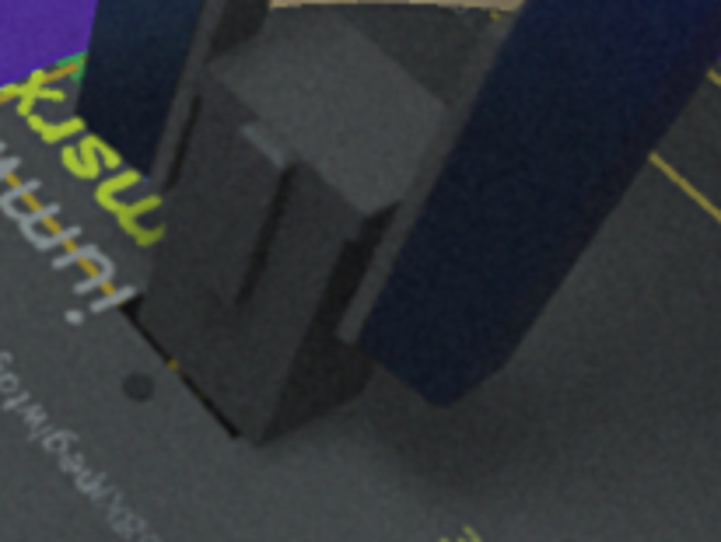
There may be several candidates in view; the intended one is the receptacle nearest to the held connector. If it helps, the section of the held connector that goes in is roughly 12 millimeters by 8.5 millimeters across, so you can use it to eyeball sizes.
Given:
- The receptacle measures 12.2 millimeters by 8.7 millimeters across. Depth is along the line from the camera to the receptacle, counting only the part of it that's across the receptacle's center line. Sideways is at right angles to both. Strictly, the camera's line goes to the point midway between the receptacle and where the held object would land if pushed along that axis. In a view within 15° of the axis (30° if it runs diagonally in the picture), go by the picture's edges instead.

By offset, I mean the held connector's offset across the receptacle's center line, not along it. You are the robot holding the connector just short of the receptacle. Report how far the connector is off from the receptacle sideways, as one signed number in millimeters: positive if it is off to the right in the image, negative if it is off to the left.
+2 mm
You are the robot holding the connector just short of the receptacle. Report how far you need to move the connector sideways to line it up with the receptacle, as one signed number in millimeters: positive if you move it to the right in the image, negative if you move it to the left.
-2 mm
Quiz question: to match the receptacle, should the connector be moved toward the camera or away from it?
Away from it
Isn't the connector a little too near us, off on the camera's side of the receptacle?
Yes
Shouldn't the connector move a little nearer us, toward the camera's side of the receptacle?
No
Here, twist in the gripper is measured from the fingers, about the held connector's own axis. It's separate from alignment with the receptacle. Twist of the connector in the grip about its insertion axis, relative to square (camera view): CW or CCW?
CW
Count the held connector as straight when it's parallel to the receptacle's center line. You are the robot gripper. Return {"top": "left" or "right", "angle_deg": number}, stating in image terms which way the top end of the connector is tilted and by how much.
{"top": "left", "angle_deg": 3}
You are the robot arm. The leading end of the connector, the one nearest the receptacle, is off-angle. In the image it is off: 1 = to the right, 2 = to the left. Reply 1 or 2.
1
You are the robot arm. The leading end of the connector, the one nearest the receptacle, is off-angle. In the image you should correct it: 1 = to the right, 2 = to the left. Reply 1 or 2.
2
